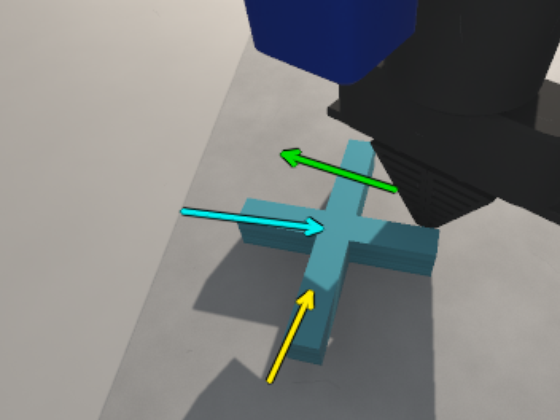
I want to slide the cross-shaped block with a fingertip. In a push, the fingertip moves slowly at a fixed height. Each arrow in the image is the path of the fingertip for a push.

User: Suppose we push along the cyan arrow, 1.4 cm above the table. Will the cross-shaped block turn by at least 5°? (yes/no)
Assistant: no
